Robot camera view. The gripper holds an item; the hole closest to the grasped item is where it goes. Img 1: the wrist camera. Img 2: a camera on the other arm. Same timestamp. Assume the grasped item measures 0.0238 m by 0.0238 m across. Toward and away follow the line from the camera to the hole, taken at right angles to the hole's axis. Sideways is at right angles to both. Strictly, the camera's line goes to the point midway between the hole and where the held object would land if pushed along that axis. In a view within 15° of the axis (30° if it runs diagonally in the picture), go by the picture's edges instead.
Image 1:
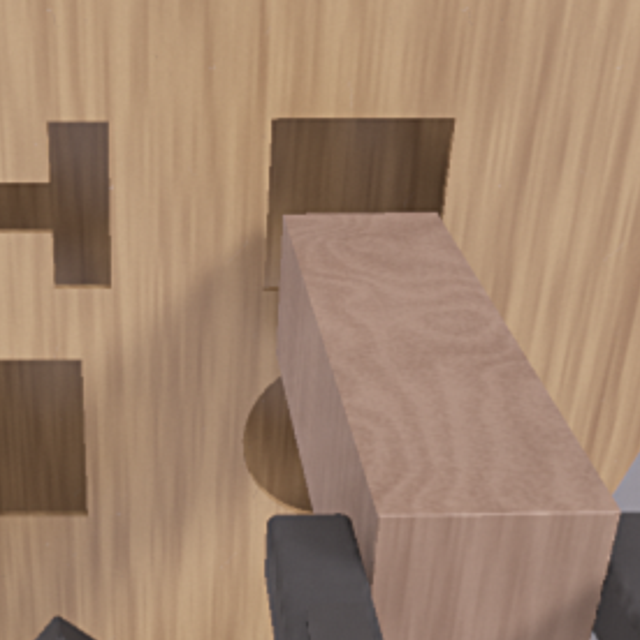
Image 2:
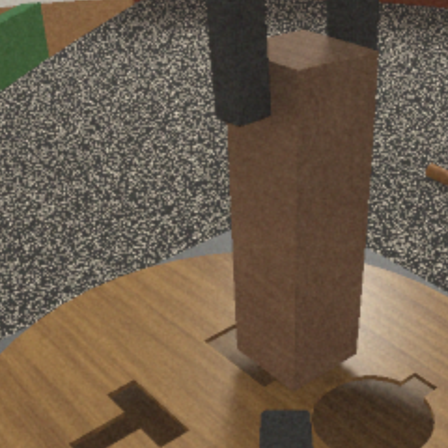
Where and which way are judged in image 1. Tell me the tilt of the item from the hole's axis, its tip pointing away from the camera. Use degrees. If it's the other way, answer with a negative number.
-1

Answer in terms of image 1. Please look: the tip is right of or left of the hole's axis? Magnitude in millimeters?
Left, 5 mm

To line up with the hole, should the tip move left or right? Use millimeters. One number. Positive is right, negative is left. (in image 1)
+5

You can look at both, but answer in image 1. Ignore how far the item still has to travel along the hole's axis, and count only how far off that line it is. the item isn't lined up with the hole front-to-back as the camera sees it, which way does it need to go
forward, toward the camera

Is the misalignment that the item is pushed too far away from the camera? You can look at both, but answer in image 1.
Yes
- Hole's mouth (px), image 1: [355, 207]
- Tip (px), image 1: [353, 285]
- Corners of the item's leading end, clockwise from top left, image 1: [283, 214], [436, 211], [419, 351], [276, 353]
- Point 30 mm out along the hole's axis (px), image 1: [385, 278]
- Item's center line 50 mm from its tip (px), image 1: [414, 437]
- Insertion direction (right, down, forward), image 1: [0.00, -0.54, 0.84]
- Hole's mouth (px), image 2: [269, 342]
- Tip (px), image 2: [296, 351]
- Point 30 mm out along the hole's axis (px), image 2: [266, 255]
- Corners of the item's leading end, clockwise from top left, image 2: [237, 349], [299, 316], [356, 354], [293, 392]
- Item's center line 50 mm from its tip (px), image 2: [299, 192]
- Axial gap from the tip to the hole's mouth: 3 mm
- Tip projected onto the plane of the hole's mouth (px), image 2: [296, 360]
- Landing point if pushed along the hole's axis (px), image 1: [351, 277]

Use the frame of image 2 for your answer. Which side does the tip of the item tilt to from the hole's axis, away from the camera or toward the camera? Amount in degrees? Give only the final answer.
0 deg
